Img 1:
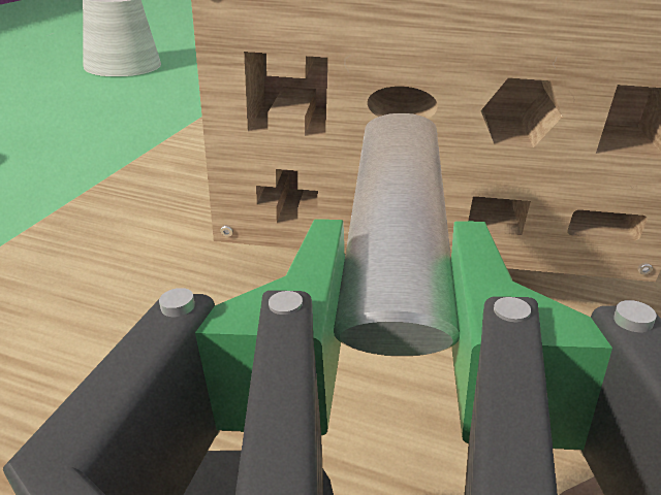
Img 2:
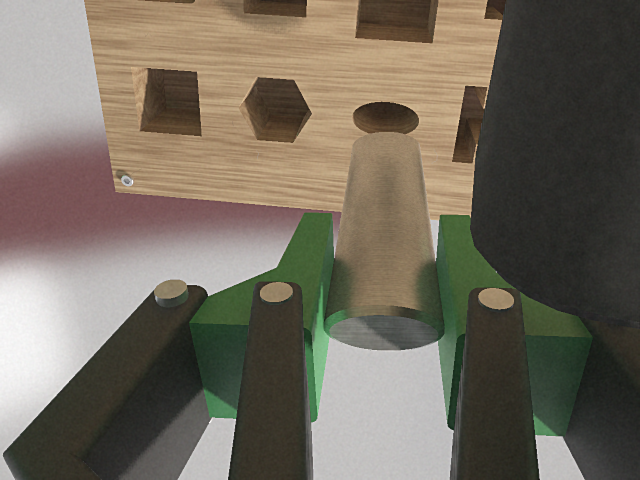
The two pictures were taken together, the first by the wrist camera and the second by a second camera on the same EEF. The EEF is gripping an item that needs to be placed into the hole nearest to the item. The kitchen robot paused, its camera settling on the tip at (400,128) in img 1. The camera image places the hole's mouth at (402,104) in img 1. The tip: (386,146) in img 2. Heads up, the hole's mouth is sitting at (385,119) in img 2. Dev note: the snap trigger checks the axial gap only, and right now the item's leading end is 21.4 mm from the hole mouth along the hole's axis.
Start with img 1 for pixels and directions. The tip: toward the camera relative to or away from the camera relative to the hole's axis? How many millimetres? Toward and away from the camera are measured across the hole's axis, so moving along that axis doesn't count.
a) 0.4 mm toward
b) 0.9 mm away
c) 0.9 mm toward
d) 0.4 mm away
c

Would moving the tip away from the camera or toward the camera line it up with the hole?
away

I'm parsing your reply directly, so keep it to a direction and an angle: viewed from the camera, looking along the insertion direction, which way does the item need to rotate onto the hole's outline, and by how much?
clockwise 5°

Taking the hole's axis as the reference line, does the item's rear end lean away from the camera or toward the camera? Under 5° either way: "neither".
neither

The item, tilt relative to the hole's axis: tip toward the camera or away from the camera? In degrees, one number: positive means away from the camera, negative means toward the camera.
-1
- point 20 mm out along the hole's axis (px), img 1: (401,129)
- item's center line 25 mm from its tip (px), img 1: (399,168)
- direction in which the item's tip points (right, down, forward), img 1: [0.10, -0.55, 0.83]
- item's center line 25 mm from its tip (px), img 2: (385,181)
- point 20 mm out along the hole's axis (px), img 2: (385,141)
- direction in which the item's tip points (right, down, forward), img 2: [0.10, -0.50, 0.86]
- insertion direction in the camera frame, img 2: [0.10, -0.51, 0.86]
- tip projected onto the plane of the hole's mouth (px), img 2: (386,122)
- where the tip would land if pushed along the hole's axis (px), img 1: (401,102)

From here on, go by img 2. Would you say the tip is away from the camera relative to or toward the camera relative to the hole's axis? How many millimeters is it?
away, 0.9 mm

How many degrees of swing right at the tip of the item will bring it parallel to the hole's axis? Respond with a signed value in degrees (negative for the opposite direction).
0
